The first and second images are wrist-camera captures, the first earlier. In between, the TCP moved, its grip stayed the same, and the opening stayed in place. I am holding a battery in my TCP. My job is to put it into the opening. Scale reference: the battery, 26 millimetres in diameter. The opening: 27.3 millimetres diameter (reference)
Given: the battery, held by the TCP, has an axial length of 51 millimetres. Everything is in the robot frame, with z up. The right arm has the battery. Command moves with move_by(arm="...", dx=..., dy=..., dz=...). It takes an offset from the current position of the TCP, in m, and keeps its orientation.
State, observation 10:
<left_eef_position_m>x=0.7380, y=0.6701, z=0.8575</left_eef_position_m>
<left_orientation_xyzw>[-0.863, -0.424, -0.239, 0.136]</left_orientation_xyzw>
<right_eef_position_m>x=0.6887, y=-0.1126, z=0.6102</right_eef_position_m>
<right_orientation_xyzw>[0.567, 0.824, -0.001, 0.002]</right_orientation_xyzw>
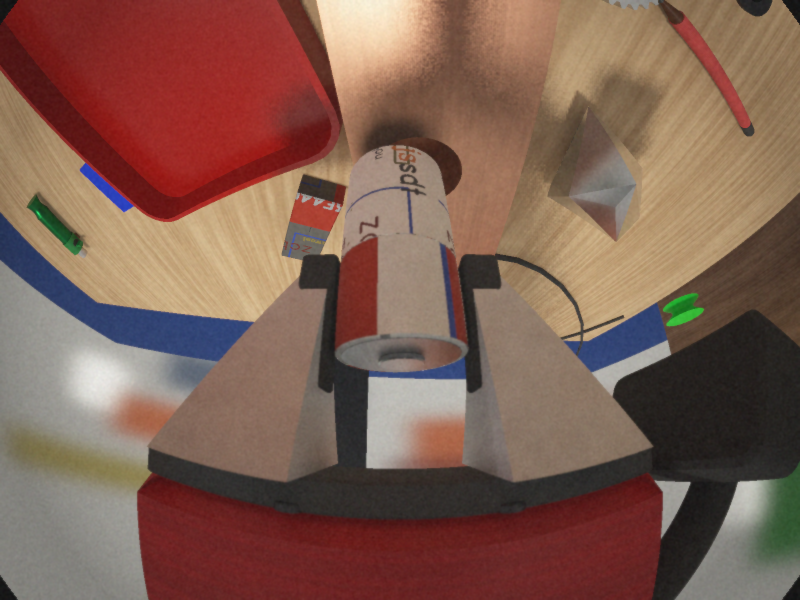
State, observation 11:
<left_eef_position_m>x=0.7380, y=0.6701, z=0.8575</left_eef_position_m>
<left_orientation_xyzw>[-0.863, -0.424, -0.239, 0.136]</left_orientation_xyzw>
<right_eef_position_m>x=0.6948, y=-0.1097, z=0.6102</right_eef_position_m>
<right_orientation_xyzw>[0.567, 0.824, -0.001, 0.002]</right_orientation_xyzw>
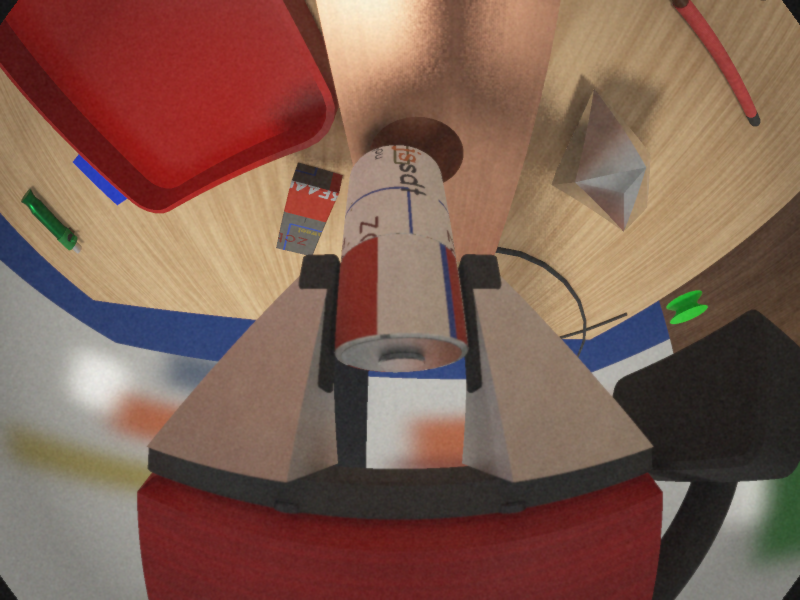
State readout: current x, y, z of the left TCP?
x=0.7380, y=0.6701, z=0.8575
